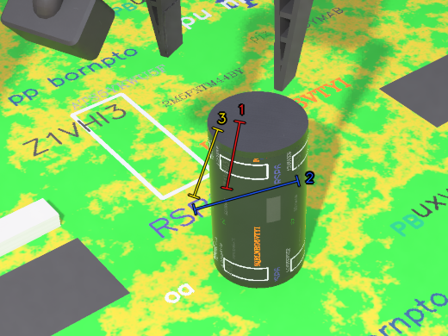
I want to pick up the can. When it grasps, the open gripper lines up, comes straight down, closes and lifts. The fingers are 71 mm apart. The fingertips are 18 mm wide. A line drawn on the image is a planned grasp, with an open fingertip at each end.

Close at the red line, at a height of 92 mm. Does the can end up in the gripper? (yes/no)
yes
